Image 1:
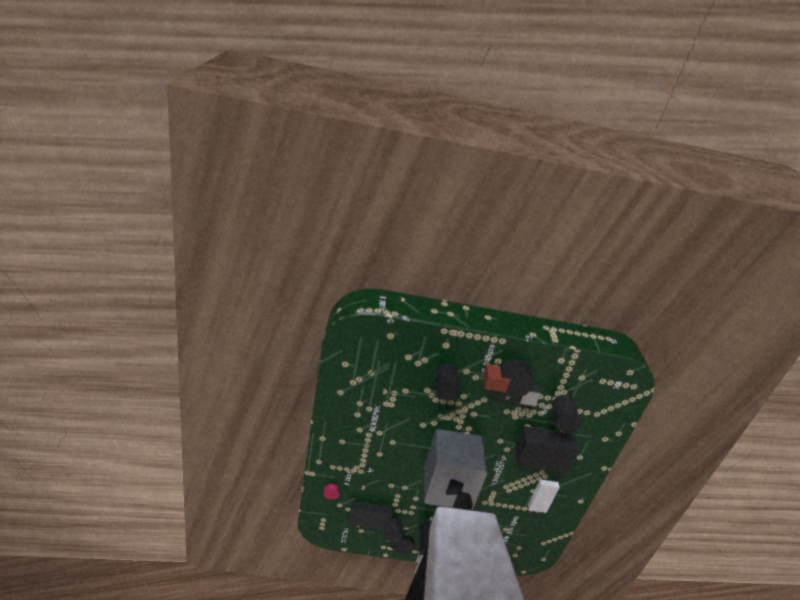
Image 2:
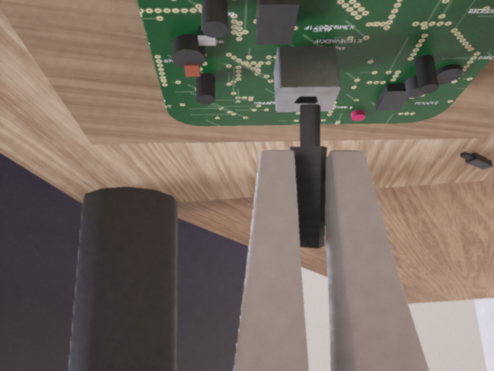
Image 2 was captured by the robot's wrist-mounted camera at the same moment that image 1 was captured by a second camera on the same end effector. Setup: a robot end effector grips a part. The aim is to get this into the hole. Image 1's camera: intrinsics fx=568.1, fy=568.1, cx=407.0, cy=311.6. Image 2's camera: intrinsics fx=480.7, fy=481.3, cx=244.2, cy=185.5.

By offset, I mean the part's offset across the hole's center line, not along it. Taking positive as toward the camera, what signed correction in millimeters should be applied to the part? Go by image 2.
-2.2 mm

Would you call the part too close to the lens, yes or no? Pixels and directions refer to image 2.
Yes

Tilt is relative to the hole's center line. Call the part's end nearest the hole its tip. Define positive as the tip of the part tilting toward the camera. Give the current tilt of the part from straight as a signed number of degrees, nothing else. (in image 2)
20.4

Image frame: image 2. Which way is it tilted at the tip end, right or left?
right

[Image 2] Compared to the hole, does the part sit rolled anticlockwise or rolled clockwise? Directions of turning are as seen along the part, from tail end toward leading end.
anticlockwise

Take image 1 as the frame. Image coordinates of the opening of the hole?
x=455, y=487

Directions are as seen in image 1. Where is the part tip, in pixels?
x=466, y=499

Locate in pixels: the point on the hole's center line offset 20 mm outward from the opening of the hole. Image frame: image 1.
x=460, y=581

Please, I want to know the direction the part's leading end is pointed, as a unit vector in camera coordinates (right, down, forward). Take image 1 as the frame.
[0.37, -0.44, 0.82]

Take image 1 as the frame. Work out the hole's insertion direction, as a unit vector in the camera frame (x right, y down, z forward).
[0.03, -0.55, 0.83]

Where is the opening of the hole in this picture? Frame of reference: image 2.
x=306, y=99

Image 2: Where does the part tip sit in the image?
x=309, y=104

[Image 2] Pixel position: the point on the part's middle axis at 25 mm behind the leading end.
x=307, y=227

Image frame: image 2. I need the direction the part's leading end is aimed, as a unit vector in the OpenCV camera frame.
[0.00, -1.00, -0.03]

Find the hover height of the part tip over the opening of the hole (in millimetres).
2.4 mm

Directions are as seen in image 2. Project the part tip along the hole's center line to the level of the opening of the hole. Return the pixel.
x=308, y=94

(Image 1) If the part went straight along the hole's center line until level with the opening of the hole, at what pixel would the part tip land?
x=465, y=489
